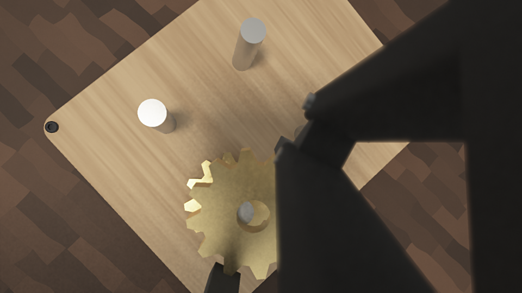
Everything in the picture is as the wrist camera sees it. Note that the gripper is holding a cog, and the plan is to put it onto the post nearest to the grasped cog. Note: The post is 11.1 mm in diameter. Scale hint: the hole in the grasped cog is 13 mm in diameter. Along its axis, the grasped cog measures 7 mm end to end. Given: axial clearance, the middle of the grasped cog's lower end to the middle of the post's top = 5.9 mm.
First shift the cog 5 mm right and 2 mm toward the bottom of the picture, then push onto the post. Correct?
No. That move goes the wrong way. Tilt the cog's back end 8.9 degrees right and 9.7 degrees toward the top of the picture, pivoting on its leading end. Move the cog 5 mm left and 2 mm toward the bottom of the picture. Then slide it straight on.

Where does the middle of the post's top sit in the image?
(240, 212)

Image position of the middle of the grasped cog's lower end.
(253, 210)

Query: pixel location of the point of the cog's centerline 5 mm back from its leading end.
(253, 214)

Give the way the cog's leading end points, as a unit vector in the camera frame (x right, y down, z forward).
[0.00, -0.14, 0.99]

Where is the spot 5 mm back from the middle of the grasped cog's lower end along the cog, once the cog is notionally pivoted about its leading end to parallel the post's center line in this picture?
(255, 212)

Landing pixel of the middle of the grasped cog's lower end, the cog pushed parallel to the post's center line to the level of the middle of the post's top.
(251, 208)

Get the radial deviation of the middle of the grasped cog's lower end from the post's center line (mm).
5 mm
